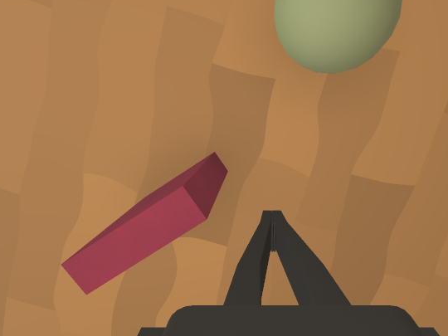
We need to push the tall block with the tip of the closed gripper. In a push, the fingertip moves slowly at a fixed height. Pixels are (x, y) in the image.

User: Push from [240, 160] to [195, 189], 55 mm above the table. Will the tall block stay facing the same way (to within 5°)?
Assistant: Yes.
